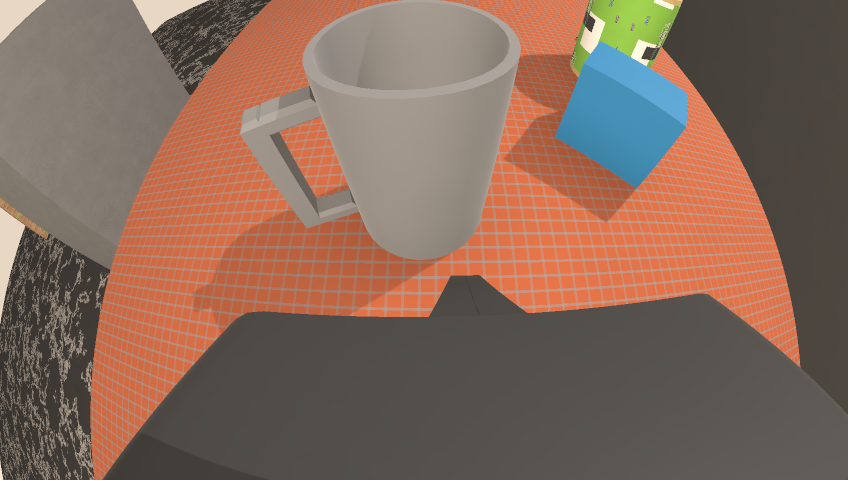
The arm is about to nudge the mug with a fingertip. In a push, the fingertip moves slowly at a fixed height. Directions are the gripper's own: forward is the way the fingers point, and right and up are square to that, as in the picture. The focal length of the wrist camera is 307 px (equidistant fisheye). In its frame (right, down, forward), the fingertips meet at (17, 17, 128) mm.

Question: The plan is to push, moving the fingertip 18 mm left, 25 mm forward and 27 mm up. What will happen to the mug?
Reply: It slides along with almost no turn.
